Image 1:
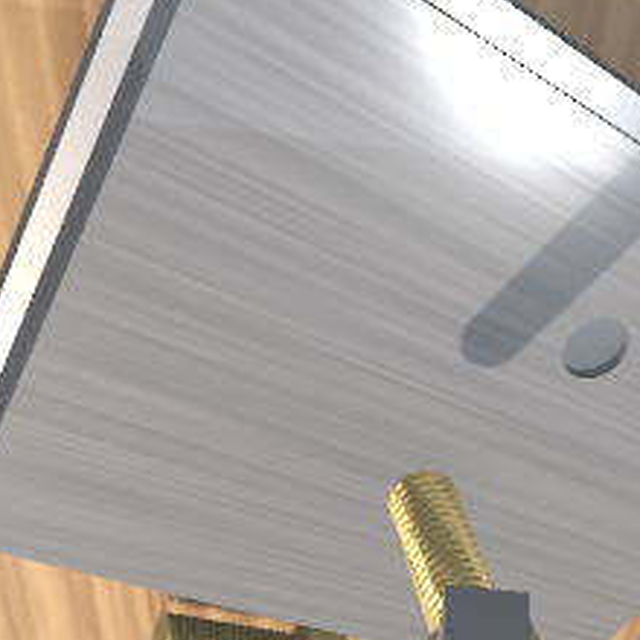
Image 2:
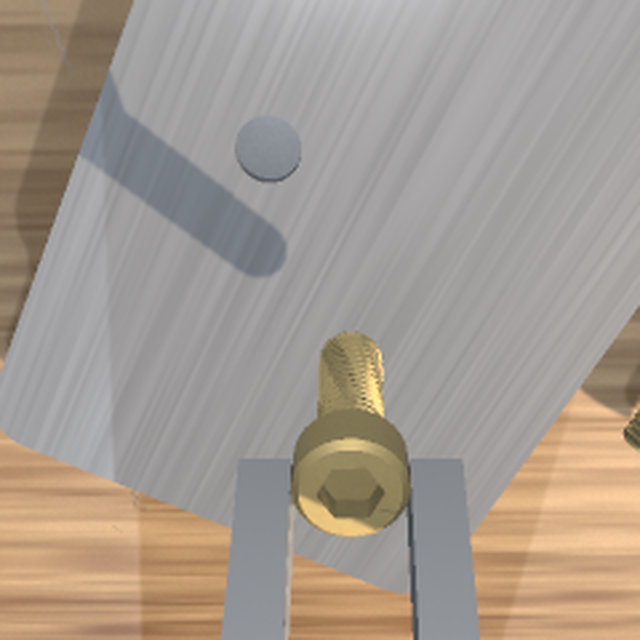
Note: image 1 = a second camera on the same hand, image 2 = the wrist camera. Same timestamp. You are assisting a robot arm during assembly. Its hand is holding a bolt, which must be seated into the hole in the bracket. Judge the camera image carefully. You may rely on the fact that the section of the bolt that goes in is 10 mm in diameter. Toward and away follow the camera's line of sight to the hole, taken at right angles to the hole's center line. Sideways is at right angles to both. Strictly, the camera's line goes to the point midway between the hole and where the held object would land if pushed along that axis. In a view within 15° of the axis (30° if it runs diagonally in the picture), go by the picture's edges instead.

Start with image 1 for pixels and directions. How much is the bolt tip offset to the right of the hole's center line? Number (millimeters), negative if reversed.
-31.5
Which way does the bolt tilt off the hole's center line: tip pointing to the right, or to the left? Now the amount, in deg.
0°
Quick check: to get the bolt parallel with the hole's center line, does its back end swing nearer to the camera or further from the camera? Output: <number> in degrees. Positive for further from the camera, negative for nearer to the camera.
0
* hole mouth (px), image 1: (595, 348)
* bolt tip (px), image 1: (420, 494)
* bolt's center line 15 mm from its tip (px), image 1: (447, 569)
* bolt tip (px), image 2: (350, 358)
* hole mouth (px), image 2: (268, 149)
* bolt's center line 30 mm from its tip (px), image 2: (350, 460)
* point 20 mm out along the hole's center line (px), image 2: (258, 191)
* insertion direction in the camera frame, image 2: [0.00, -0.56, 0.83]
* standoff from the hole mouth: 14.4 mm
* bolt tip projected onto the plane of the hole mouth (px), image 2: (350, 319)
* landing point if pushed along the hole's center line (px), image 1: (398, 431)
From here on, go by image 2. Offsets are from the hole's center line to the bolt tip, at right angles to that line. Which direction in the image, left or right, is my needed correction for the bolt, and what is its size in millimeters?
Left, 15.9 mm
